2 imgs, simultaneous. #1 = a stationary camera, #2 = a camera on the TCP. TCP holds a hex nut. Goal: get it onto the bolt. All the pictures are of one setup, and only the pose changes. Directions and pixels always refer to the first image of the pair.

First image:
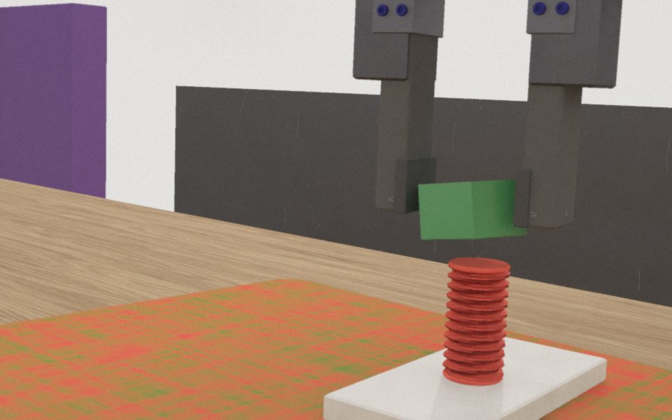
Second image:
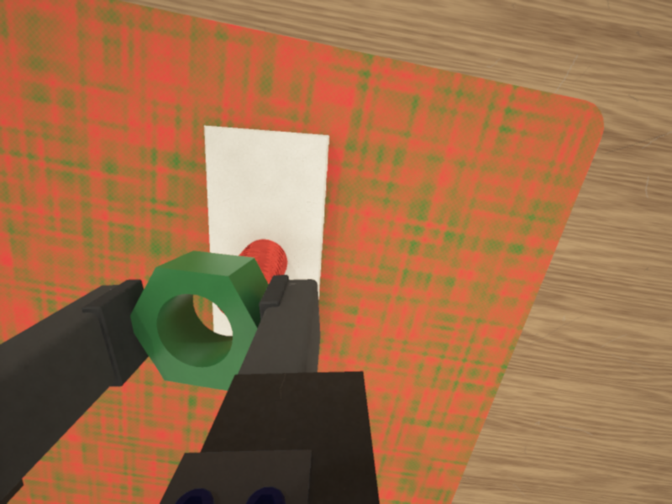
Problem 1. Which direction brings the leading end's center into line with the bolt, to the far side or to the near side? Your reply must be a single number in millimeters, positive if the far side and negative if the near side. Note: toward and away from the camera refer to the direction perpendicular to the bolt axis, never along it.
-2.4
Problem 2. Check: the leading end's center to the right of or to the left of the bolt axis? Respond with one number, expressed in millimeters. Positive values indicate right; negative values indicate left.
-2.9
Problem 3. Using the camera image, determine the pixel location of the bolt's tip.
[479, 262]
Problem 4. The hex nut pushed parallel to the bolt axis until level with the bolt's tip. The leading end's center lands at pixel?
[471, 261]

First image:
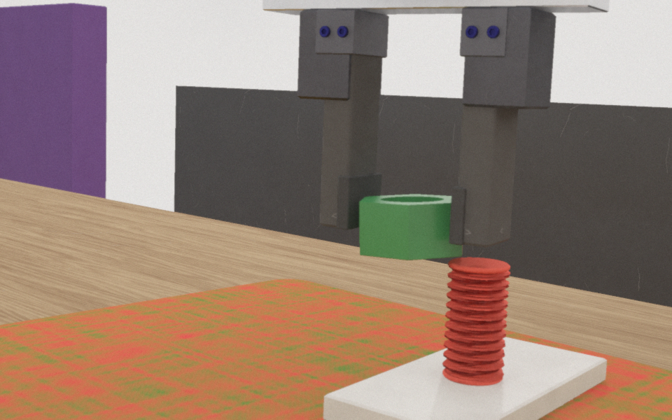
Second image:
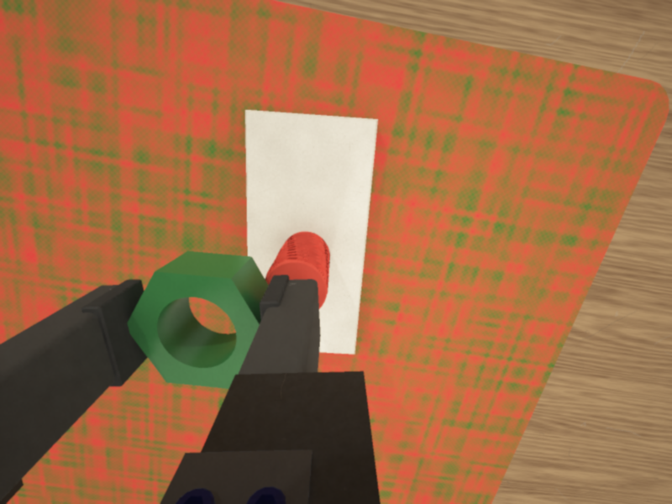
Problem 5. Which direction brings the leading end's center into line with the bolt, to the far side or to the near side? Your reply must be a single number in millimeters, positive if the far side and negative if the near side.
-7.8
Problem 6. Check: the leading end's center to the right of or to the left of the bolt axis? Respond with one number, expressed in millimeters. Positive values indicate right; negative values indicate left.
-25.6
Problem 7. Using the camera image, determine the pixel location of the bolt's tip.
[479, 262]
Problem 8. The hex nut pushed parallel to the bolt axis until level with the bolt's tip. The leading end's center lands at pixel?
[412, 255]

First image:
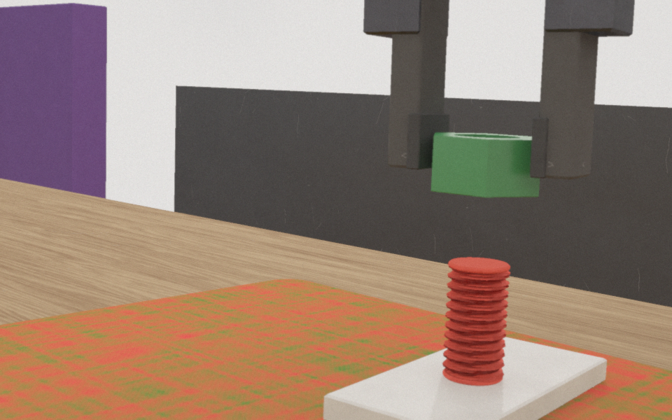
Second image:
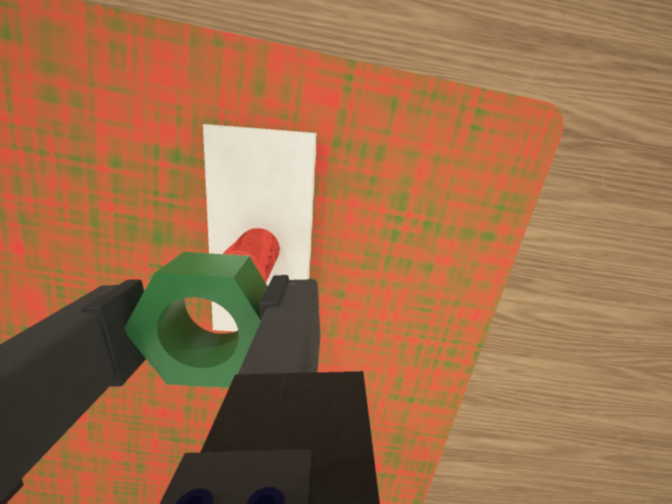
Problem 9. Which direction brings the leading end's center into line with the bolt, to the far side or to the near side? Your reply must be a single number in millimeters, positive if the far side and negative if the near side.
0.0
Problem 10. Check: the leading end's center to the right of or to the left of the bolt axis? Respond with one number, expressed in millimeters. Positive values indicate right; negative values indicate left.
0.0
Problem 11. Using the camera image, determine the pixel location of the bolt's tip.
[479, 262]
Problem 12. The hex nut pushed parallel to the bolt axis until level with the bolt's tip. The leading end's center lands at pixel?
[479, 262]

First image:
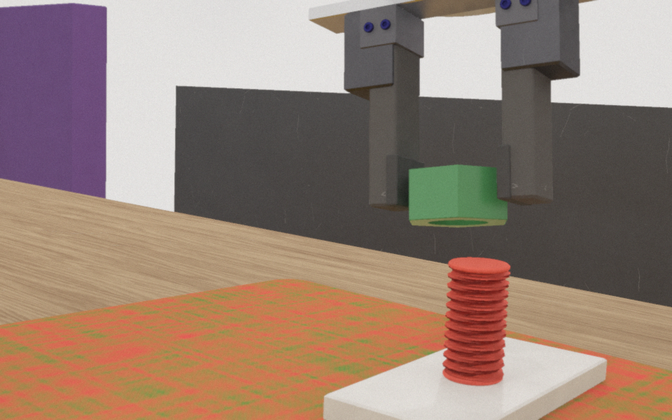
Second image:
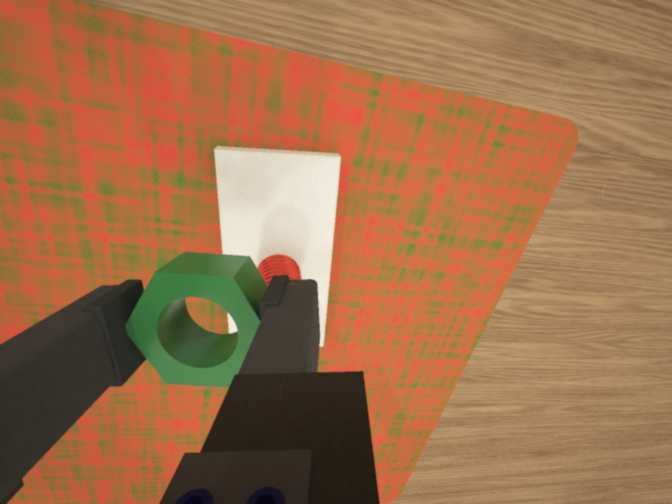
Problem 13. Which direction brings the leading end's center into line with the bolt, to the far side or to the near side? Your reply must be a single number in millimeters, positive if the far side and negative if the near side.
-27.4
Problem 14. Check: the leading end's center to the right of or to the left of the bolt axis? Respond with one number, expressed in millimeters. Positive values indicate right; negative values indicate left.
-9.2
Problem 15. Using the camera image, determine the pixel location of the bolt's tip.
[479, 262]
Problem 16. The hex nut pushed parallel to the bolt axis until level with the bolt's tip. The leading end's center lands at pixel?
[456, 249]

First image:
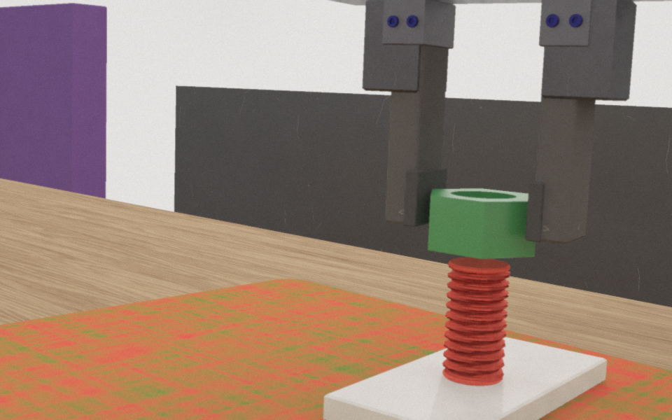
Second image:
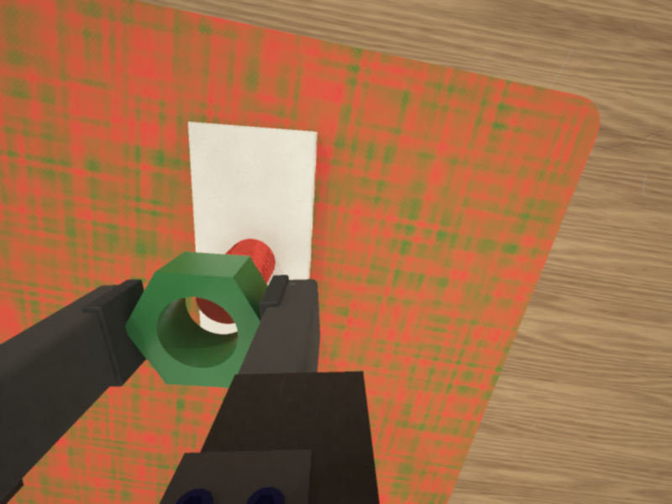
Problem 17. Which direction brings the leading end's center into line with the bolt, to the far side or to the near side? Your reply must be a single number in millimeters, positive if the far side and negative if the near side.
0.0
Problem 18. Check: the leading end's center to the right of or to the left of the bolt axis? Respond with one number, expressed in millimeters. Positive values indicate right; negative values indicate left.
0.0
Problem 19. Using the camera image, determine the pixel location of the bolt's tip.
[479, 262]
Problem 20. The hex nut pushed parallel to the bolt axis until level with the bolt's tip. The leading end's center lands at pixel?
[479, 262]
